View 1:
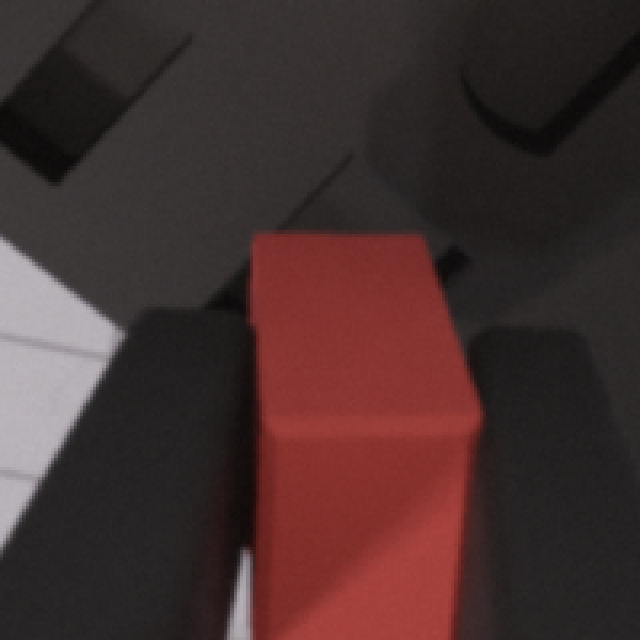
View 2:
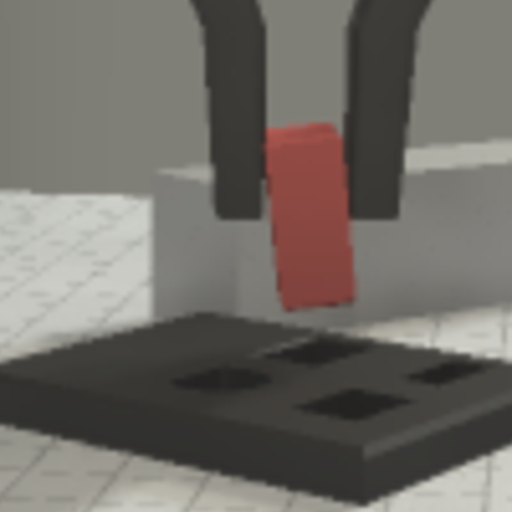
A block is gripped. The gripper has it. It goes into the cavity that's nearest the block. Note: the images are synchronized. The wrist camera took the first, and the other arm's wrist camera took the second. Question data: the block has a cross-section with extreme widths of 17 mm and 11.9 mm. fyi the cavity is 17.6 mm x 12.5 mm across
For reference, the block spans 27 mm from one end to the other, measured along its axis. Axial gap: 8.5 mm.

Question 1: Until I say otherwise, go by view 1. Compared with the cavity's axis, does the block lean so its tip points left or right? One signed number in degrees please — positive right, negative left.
-7
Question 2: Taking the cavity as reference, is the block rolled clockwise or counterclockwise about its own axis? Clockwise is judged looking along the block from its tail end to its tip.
counterclockwise
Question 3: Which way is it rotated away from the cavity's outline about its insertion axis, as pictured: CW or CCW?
CCW
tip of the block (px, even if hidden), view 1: (331, 337)
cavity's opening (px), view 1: (337, 288)
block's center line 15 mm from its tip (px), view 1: (348, 446)
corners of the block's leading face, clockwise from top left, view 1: (265, 239), (408, 241), (394, 429), (256, 432)
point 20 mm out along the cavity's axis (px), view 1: (322, 417)
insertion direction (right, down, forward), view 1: [-0.07, -0.29, 0.95]
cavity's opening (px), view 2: (315, 350)
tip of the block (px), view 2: (316, 298)
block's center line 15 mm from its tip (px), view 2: (307, 206)
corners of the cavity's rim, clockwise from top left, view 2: (252, 354), (315, 336), (377, 346), (315, 365)
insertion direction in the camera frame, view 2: [0.00, 0.95, 0.31]
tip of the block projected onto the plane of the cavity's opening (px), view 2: (315, 350)
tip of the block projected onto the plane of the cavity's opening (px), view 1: (337, 288)
